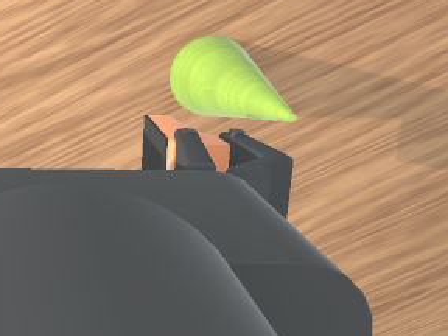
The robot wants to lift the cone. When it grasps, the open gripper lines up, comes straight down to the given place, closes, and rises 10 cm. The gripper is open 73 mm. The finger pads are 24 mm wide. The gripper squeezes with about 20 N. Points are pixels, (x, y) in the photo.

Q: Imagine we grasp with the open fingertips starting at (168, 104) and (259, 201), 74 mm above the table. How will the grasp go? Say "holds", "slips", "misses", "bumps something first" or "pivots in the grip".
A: misses
